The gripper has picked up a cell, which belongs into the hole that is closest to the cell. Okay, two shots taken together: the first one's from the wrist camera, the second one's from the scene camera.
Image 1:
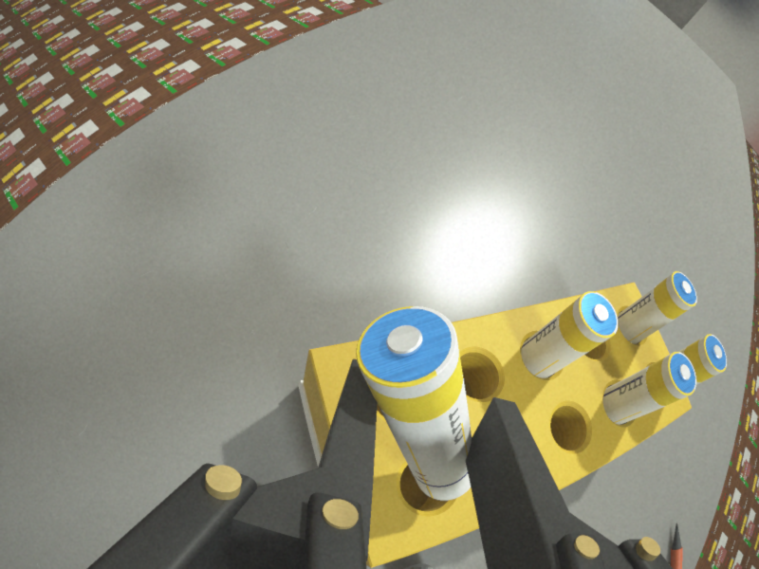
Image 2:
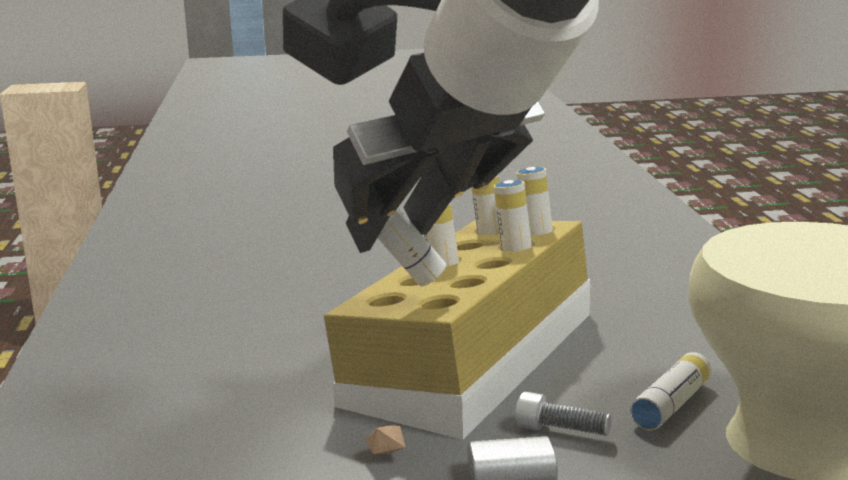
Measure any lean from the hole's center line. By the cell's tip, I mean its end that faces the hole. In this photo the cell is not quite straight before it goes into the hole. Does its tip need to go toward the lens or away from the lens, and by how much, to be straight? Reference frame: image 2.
Toward the lens, 6°

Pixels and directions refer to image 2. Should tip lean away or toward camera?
toward

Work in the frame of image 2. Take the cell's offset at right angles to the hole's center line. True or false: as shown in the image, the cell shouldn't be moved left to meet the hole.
True

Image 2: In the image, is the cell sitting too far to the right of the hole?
No

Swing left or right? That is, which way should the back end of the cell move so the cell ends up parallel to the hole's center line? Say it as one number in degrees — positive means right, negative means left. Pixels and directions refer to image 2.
+30

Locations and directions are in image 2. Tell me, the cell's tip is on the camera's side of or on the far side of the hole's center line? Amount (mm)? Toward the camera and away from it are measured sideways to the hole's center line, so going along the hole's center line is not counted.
Far side, 2.1 mm

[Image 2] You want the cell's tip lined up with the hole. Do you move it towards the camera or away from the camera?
Towards

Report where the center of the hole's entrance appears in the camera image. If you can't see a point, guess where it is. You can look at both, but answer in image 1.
[428, 483]

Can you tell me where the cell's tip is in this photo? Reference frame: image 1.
[446, 472]

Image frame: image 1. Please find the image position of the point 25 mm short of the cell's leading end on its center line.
[435, 438]

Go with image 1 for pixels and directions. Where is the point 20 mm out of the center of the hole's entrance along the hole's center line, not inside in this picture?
[451, 478]

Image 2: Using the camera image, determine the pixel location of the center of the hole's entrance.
[438, 301]

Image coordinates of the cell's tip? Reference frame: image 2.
[432, 274]

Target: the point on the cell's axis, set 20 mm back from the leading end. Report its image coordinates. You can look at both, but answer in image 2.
[408, 247]

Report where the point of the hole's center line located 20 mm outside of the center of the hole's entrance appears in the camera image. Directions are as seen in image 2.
[433, 265]

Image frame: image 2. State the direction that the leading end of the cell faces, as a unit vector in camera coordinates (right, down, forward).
[0.62, 0.72, 0.31]

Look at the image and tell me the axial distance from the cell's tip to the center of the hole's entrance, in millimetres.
14.6 mm

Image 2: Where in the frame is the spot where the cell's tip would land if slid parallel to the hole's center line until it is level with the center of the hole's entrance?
[436, 300]

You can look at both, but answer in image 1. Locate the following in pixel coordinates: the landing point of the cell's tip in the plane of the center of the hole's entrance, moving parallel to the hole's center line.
[430, 476]
